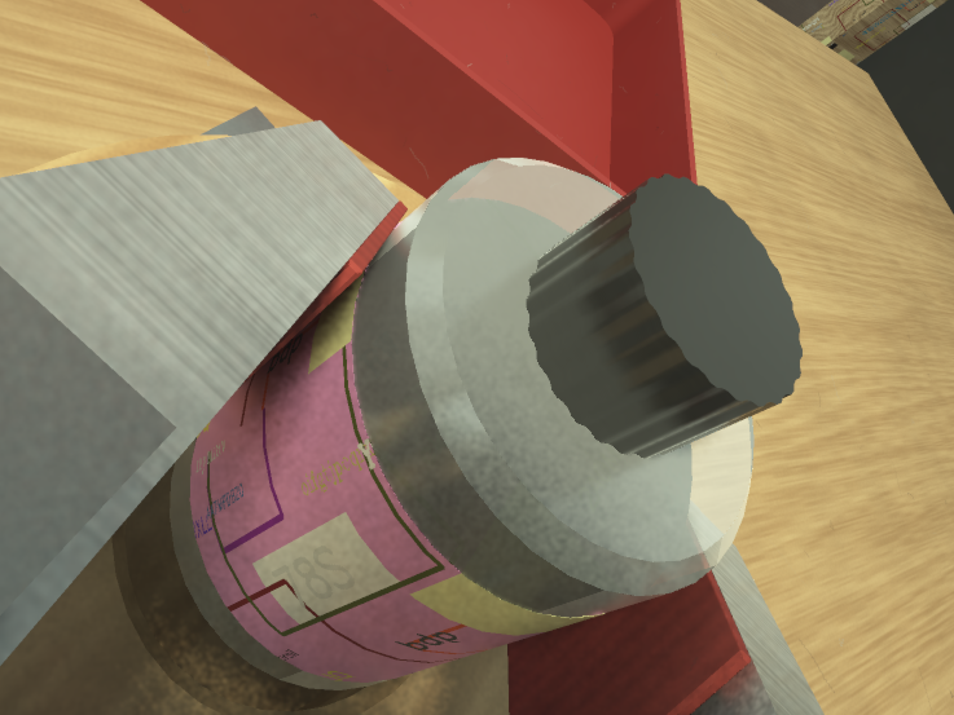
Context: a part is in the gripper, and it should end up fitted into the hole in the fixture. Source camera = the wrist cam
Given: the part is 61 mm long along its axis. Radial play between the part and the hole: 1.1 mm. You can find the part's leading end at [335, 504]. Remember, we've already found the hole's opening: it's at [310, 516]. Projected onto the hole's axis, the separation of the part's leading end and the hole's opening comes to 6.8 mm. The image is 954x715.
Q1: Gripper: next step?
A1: It's lined up and straight, so slide it straight in.
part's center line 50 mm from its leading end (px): [622, 340]
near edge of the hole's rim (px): [148, 607]
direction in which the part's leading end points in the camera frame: [-0.65, 0.48, 0.59]
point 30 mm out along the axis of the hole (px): [446, 438]
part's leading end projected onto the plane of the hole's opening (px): [308, 519]
